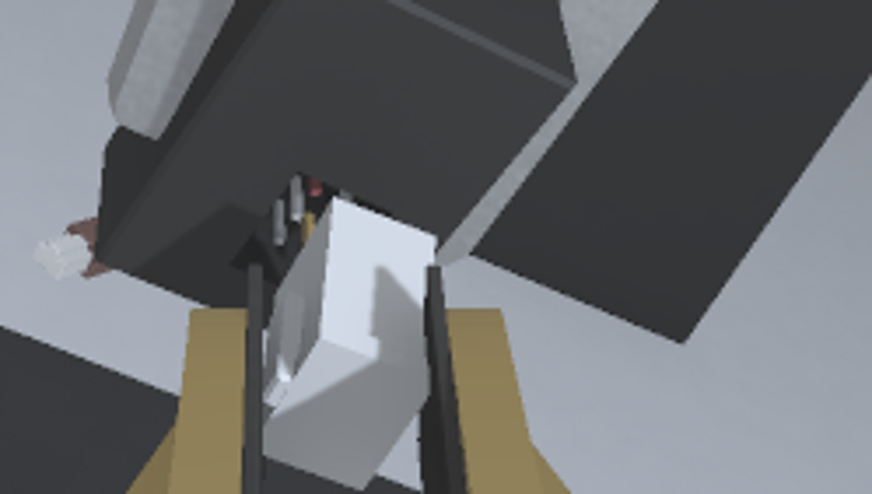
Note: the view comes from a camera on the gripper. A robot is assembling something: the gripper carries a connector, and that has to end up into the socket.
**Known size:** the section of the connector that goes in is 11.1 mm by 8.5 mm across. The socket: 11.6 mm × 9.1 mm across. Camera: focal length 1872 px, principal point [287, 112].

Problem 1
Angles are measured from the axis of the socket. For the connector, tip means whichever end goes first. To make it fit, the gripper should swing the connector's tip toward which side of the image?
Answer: Left
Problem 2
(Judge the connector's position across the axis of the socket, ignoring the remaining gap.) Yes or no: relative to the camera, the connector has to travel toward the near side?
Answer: No
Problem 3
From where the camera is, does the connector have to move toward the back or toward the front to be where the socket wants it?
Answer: back
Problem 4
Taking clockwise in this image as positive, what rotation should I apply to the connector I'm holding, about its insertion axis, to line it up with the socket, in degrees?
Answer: +7°
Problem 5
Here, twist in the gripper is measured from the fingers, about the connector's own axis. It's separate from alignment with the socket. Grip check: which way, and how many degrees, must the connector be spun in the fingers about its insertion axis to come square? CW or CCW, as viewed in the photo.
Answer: CCW 23°
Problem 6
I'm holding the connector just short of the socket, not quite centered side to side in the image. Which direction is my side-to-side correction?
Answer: Leftward.
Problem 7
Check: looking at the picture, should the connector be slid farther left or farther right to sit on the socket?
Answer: Farther left
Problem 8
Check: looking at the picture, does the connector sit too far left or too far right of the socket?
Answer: Too far right
